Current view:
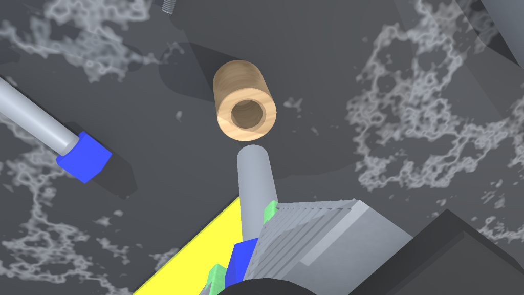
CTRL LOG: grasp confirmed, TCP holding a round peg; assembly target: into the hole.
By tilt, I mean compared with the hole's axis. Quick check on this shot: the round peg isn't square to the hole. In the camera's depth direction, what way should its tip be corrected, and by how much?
Toward the camera, 4°
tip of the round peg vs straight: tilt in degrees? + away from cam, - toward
+4°
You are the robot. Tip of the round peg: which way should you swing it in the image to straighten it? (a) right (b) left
b
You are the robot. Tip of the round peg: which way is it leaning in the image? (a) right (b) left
a
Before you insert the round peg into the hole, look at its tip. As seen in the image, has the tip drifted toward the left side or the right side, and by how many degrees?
The right side, 3 degrees
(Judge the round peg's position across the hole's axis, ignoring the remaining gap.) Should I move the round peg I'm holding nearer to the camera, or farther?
I should move it nearer.
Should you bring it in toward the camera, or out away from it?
In toward the camera
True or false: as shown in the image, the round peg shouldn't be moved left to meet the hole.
True
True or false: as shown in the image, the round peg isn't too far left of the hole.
False
